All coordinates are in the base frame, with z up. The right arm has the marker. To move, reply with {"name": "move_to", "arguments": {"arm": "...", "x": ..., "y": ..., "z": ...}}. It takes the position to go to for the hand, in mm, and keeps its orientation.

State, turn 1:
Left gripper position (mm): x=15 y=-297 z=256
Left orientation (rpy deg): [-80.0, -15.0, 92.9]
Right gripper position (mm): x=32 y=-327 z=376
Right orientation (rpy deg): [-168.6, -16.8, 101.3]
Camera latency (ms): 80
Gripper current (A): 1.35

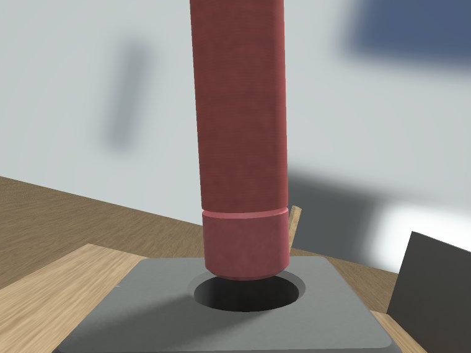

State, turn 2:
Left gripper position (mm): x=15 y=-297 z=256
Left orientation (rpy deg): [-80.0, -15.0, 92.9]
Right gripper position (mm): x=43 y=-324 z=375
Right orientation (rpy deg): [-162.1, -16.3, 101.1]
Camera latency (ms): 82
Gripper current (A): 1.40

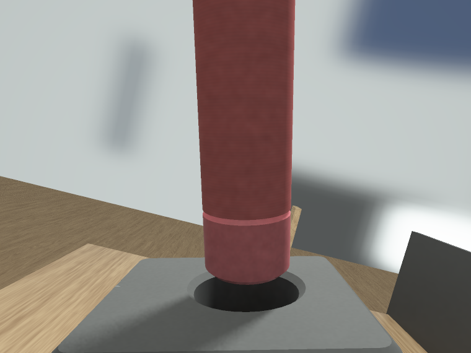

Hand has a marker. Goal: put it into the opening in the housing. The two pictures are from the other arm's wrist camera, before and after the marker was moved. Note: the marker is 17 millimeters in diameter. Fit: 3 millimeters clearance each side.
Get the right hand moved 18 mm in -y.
{"name": "move_to", "arguments": {"arm": "right", "x": 43, "y": -342, "z": 375}}
